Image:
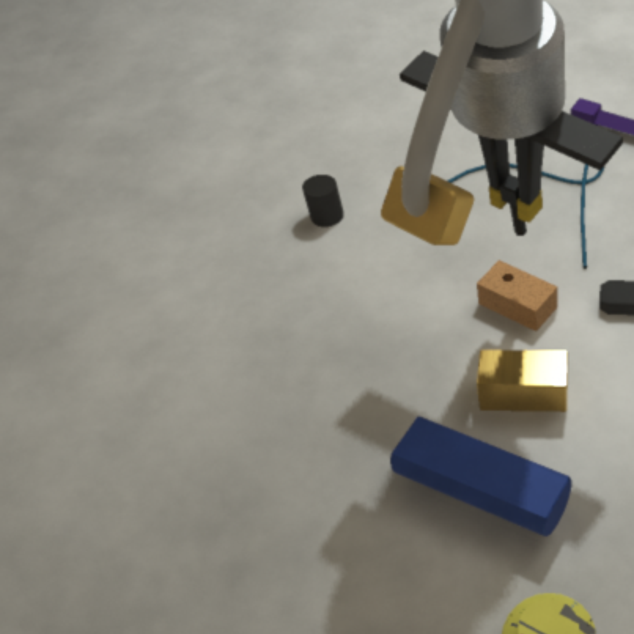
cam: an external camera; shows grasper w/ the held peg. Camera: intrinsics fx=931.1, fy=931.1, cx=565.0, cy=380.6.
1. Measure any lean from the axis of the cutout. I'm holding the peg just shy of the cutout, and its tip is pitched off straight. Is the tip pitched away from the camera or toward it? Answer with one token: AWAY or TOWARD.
AWAY
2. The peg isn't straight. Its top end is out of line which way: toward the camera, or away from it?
toward
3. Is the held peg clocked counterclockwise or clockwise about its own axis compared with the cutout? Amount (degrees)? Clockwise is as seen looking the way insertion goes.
Can't tell exactly from this view: probably between 25 deg clockwise and 17 deg counterclockwise. I'd look again from closer, or from another side.
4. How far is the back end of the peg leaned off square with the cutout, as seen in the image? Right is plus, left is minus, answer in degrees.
-5°
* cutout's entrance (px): (508,277)
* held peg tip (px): (520,232)
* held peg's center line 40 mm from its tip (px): (513,189)
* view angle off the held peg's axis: 42 deg
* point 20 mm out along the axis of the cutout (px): (506,256)
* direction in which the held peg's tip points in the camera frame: [0.07, 0.53, 0.85]
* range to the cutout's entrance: 64.2 cm
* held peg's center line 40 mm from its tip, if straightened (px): (518,183)
